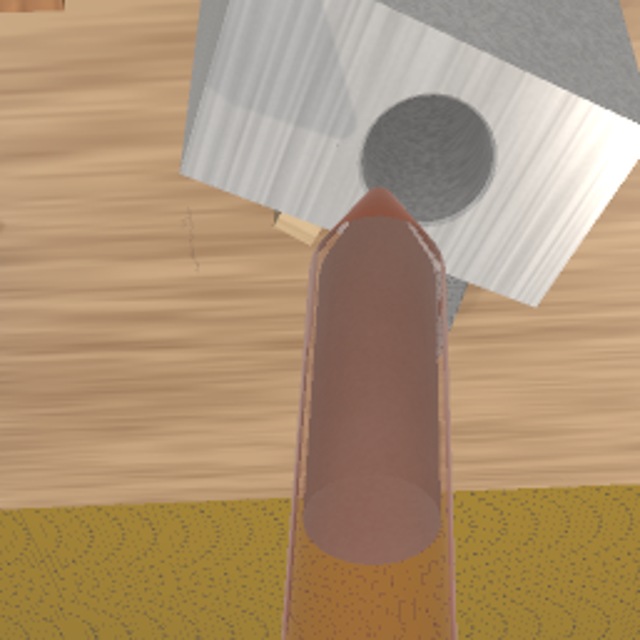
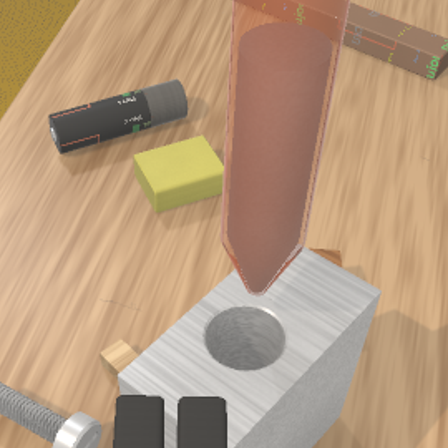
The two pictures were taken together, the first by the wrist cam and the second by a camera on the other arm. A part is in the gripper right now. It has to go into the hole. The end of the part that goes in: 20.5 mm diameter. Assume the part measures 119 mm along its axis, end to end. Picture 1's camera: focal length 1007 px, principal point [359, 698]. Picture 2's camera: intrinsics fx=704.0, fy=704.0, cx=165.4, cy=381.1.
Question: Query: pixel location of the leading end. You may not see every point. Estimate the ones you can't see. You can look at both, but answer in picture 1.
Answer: [379, 202]
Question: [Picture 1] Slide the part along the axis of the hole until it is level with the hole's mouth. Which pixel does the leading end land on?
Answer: [377, 163]
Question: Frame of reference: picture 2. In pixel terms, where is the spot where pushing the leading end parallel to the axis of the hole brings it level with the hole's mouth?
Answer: [253, 313]
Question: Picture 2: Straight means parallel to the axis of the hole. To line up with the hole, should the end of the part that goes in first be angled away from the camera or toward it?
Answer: away
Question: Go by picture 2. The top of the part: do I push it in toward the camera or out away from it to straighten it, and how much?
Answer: In toward the camera, 2 degrees
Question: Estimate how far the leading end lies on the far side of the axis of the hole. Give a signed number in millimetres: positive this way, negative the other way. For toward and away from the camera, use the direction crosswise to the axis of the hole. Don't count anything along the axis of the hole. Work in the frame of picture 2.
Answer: 8.0
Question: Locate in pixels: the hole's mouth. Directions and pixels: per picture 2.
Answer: [245, 336]
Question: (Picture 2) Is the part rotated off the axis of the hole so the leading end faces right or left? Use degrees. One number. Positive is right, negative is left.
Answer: 0
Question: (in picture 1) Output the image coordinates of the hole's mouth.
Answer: [427, 164]
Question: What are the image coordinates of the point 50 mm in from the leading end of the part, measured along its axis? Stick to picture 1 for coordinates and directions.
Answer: [373, 432]
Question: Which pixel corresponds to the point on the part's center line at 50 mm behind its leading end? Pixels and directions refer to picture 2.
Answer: [276, 119]
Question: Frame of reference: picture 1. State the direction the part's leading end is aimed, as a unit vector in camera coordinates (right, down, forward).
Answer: [0.02, -0.86, 0.50]
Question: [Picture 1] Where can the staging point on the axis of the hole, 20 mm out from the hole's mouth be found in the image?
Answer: [433, 241]
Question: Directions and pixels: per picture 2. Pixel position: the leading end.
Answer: [256, 288]
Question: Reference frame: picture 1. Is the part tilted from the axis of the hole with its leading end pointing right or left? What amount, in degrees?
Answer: Right, 2°
